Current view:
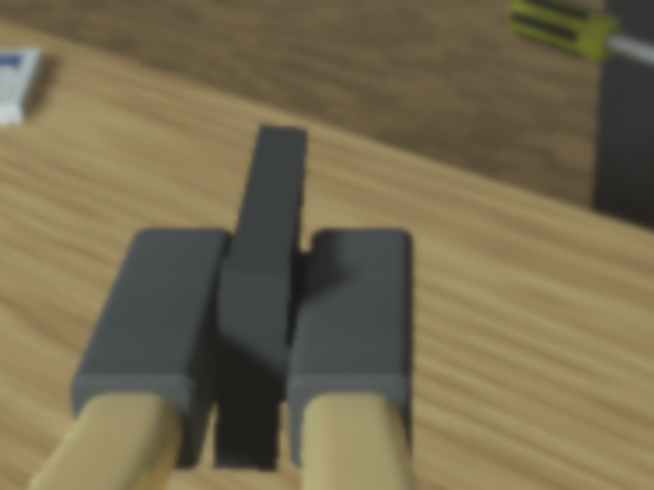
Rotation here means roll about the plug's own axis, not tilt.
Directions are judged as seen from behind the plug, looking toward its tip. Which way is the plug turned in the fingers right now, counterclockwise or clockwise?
Clockwise
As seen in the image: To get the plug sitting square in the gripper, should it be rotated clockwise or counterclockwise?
Counterclockwise
